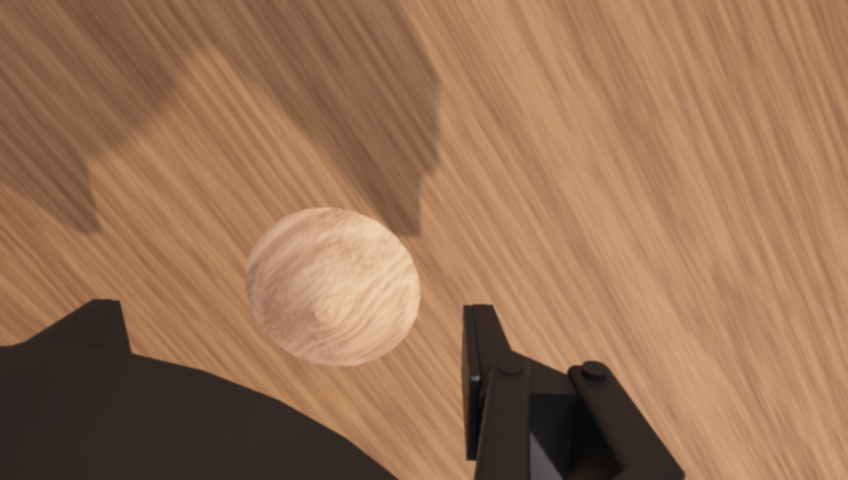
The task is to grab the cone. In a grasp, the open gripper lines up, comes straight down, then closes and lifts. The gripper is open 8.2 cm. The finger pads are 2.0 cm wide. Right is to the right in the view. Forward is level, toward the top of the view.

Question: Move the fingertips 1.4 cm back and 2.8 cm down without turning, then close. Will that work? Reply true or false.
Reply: false

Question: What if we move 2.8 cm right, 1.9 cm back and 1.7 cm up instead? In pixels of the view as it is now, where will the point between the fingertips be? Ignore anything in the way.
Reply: (405, 452)

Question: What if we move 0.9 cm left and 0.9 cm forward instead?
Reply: (252, 304)

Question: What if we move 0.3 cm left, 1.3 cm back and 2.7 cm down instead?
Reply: (313, 328)

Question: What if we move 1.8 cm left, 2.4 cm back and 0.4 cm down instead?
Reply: (241, 405)

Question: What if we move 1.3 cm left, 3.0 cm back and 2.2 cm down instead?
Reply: (278, 382)
